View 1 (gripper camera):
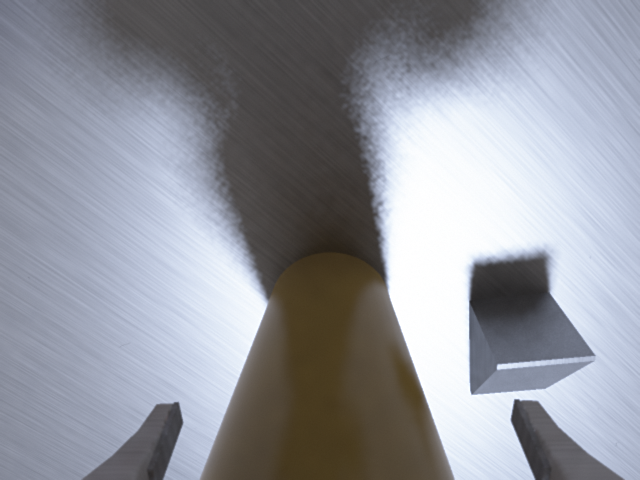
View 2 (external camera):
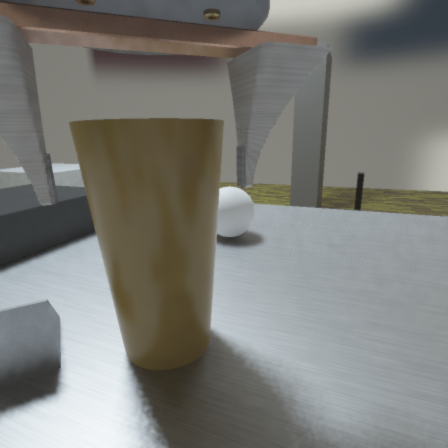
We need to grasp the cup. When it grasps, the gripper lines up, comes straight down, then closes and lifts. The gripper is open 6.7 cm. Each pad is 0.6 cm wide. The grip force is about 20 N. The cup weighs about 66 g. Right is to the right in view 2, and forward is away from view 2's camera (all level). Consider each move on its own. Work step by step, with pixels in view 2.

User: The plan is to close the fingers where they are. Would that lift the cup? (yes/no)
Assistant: Open fingertips: (57, 202) and (239, 187)
Their height above the table: 8.8 cm
Way in: clear.
The fingers overlap it by 2.7 cm from their tips.
They meet a corner or a slope.
That's too steep for friction to hold.
Answer: no

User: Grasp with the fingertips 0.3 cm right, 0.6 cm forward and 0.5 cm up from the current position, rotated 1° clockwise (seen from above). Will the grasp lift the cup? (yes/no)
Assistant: Open fingertips: (73, 185) and (246, 173)
Their height above the table: 9.2 cm
Way in: clear.
The fingers overlap it by 2.2 cm from their tips.
They meet a corner or a slope.
That's too steep for friction to hold.
Answer: no
